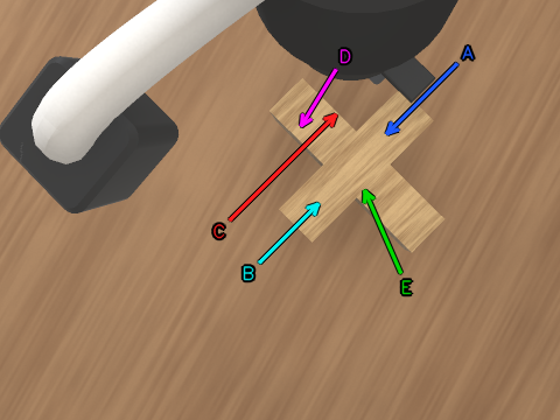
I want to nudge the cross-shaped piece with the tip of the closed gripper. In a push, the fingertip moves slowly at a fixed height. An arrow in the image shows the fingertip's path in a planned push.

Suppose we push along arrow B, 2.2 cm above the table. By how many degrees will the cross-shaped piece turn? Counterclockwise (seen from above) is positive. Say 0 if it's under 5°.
0
